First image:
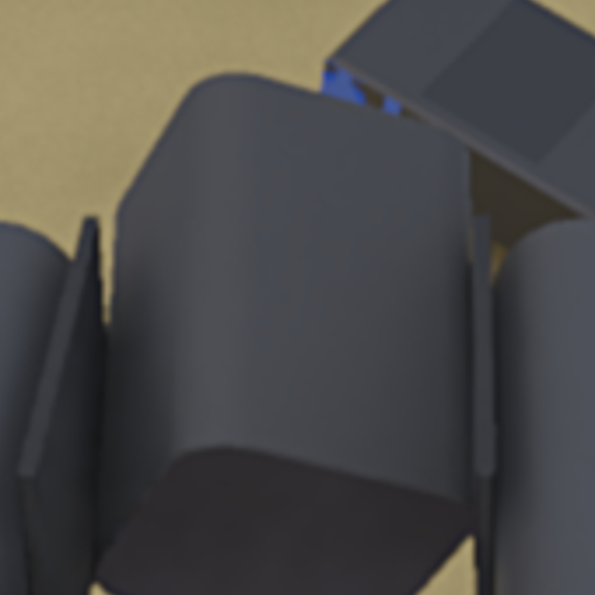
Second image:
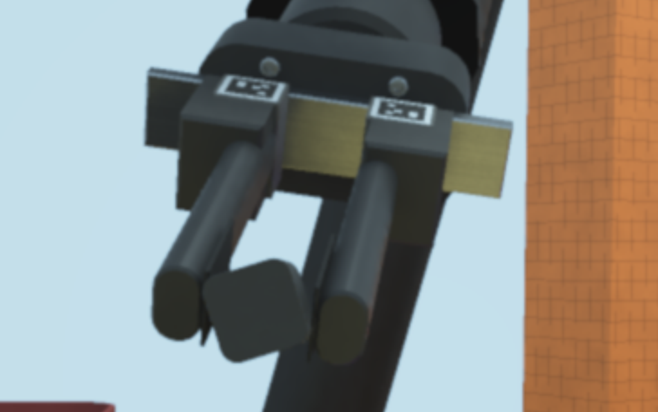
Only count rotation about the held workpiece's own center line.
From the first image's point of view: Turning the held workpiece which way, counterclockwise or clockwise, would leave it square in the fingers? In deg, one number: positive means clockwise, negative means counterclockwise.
-26
